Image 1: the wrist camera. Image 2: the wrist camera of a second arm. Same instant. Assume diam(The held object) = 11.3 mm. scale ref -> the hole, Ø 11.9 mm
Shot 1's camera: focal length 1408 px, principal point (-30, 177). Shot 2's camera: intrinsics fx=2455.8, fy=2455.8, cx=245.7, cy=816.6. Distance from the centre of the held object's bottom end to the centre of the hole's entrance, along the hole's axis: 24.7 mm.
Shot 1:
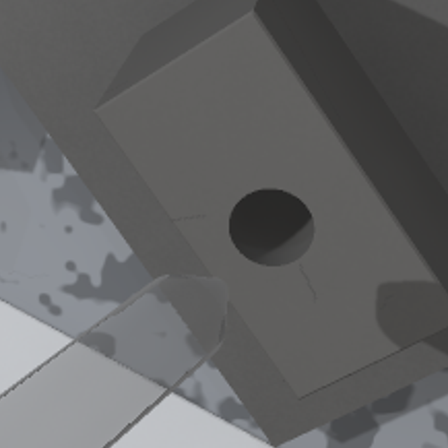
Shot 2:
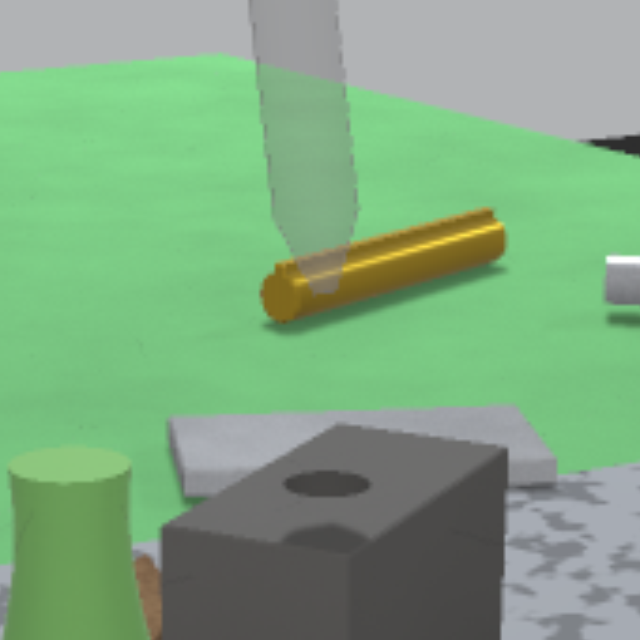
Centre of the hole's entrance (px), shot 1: (271, 227)
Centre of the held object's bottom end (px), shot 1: (218, 288)
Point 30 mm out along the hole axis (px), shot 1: (248, 323)
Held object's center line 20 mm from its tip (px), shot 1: (143, 350)
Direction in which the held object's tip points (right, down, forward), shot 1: [0.56, -0.29, 0.77]
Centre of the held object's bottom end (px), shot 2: (324, 293)
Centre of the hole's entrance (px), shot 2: (327, 484)
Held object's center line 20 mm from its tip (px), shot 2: (307, 138)
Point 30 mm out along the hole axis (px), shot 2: (329, 260)
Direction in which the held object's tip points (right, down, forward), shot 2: [0.12, 0.98, 0.14]
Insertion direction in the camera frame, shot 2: [0.00, 0.91, 0.42]
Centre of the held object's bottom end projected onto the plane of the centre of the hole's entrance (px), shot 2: (323, 473)
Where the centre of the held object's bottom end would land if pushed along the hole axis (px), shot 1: (240, 213)
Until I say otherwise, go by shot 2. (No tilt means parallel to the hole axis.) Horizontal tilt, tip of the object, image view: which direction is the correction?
Left
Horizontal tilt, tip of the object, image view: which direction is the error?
Right
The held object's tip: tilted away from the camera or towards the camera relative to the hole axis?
Towards
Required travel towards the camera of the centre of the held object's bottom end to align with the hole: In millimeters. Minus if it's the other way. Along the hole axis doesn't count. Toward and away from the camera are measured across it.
4.7
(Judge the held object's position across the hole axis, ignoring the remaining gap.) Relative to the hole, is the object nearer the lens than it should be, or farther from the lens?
Farther
